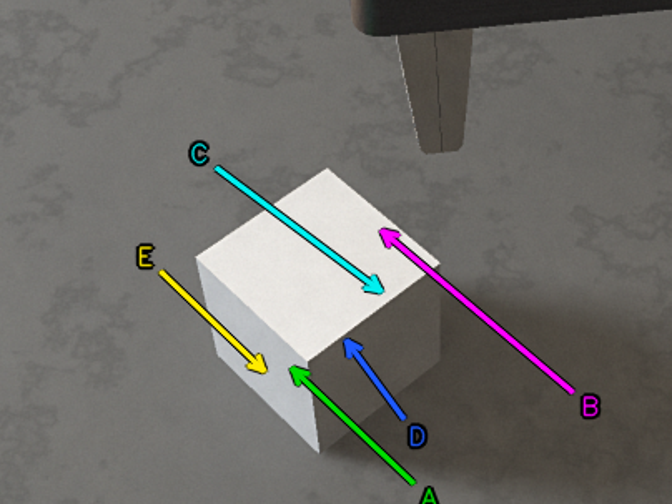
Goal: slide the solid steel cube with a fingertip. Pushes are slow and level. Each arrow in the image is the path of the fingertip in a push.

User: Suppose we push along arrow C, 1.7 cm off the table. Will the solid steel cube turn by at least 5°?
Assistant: Yes

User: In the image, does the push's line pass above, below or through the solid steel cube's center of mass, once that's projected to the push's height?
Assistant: Above it

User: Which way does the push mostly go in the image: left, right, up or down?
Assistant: right

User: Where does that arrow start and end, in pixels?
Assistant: From (217, 168) to (380, 290)
